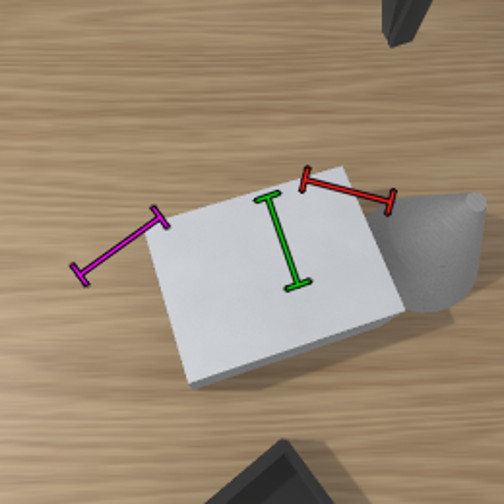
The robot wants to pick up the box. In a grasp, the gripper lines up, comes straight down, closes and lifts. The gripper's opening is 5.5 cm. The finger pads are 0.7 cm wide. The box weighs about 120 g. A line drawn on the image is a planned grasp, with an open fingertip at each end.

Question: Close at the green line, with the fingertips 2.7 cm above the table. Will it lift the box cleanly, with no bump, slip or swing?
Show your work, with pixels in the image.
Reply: Open fingertips: (267, 196) and (298, 285)
Way in: a finger hits the box at (299, 279).
Answer: No.
